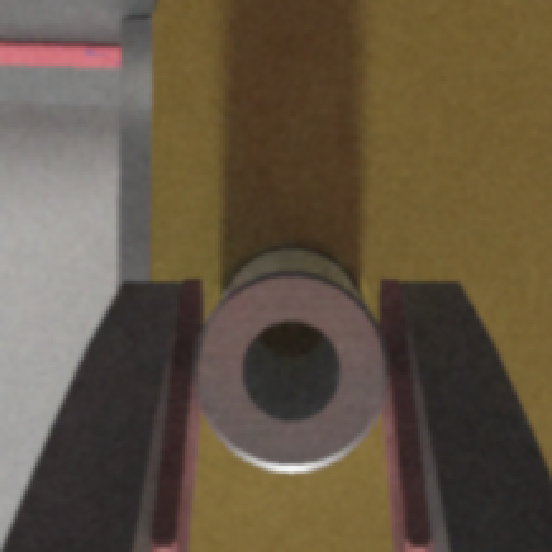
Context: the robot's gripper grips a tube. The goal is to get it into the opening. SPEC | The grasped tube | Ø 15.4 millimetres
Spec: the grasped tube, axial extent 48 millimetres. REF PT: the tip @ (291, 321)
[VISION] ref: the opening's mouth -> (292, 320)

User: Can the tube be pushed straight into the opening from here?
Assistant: Yes. It's lined up and straight, so guide it straight in.
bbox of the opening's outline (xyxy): [218, 245, 366, 396]
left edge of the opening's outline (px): (217, 320)
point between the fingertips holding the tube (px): (291, 323)
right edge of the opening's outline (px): (367, 320)
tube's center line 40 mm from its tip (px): (291, 359)
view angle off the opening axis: 4 deg
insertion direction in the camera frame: [0.00, 0.13, 0.99]
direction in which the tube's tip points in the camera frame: [0.00, 0.13, 0.99]
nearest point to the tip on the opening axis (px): (292, 320)
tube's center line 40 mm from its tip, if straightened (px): (290, 359)
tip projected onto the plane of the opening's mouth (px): (291, 321)
